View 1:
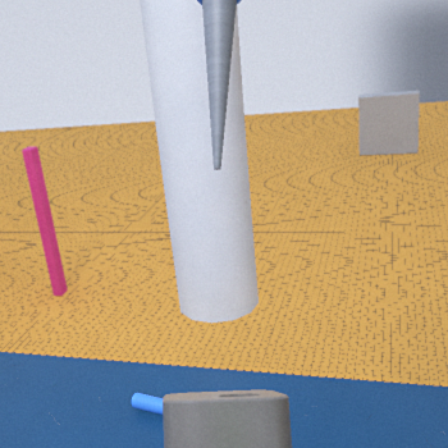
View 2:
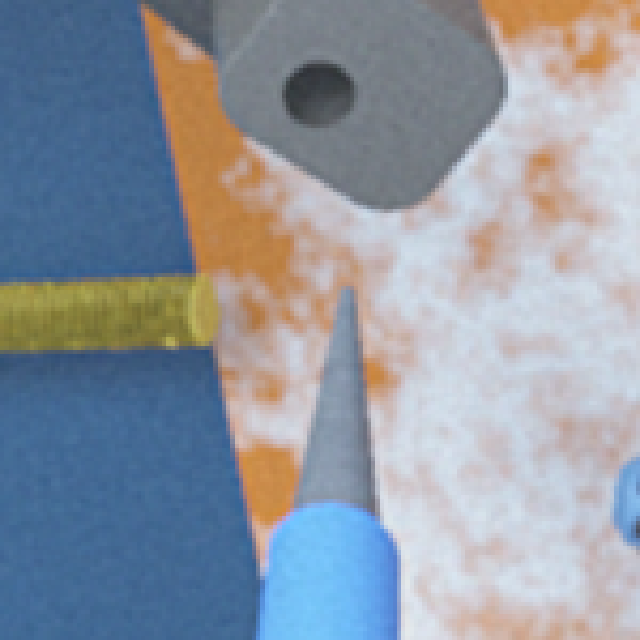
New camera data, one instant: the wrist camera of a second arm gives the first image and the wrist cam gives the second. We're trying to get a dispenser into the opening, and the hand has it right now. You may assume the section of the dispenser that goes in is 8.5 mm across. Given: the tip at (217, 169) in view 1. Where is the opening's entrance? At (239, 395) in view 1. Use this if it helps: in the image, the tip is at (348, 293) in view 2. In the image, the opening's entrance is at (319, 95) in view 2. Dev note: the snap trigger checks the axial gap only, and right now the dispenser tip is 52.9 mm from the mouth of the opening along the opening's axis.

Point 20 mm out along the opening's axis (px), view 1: (233, 307)
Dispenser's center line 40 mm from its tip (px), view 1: (219, 8)
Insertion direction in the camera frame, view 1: [0.04, 0.98, -0.18]
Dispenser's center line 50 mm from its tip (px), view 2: (330, 618)
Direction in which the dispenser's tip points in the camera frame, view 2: [0.15, -0.36, 0.92]
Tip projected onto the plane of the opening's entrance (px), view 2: (312, 71)
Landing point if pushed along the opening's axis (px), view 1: (230, 396)
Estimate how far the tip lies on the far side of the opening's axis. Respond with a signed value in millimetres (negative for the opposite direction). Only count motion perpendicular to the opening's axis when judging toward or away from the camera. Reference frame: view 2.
-3.5
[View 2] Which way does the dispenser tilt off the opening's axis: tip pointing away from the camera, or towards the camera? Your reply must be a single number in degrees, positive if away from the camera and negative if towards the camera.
1
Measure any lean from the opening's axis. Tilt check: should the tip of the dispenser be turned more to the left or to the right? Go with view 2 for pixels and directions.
left
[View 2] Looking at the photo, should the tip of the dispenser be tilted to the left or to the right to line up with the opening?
To the left.
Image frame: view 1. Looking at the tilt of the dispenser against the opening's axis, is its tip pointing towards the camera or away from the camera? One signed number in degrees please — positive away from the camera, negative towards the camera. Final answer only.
5
